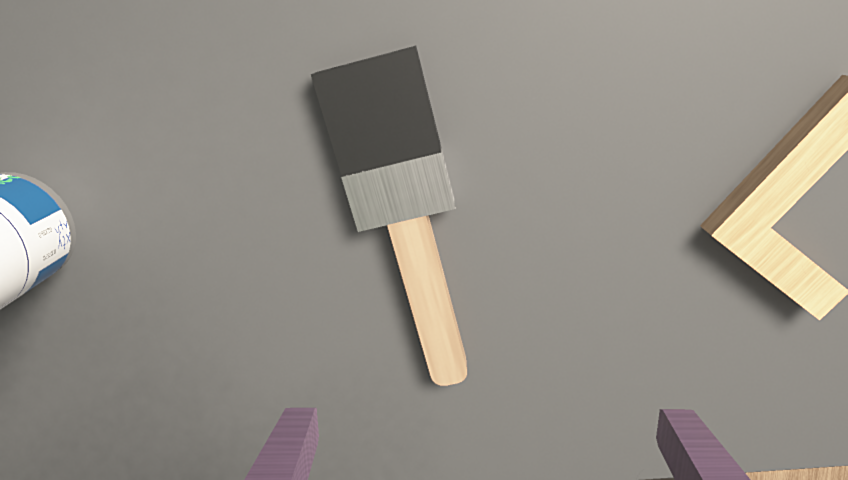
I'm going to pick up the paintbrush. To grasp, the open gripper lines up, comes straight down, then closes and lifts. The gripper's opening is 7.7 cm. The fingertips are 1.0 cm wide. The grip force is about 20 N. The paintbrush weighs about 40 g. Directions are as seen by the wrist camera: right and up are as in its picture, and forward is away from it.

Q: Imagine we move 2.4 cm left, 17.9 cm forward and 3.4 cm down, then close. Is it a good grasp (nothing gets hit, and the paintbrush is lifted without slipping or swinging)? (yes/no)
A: no

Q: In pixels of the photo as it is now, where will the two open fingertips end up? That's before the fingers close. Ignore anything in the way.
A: (330, 388) and (481, 389)
